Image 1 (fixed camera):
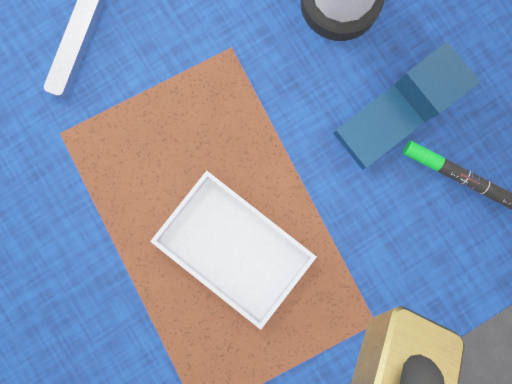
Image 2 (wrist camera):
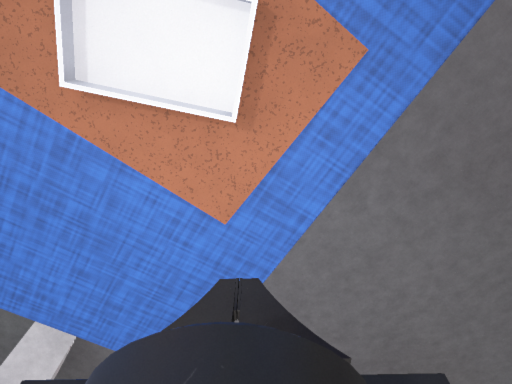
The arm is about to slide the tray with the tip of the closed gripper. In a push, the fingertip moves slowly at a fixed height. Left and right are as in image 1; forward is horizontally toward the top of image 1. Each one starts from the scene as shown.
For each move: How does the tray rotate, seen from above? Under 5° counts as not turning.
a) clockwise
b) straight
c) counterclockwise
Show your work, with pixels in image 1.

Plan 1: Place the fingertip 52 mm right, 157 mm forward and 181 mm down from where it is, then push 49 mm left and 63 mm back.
Center of mass: (234, 248)
Path: (308, 203) to (262, 262)
Looking along the push, its line passes 33 mm left of the center of mass.
Pushing on the left turns it clockwise.
Answer: a

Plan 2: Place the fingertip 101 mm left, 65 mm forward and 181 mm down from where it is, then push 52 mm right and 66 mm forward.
Center of mass: (234, 248)
Path: (165, 289) to (214, 227)
Looking along the push, its line passes 31 mm left of the center of mass.
Pushing on the left turns it clockwise.
Answer: a

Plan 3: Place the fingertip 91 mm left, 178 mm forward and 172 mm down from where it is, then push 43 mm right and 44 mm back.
Center of mass: (234, 248)
Path: (173, 182) to (214, 224)
Looking along the push, its line passes 3 mm left of the center of mass.
That leaves almost no lever to turn it.
Answer: b

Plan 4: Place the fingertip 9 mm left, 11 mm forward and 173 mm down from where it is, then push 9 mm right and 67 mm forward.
Center of mass: (234, 248)
Path: (251, 343) to (259, 277)
Looking along the push, its line passes 31 mm right of the center of mass.
Pushing on the right turns it counterclockwise.
Answer: c

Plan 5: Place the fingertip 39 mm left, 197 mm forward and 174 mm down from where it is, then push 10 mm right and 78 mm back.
Center of mass: (234, 248)
Path: (222, 164) to (231, 238)
Looking along the push, its line passes 1 mm right of the center of mass.
The fingertip meets that side 45° from head-on, so it slides along it, and the force ends up right of the center of mass.
That turns it counterclockwise.
Answer: c
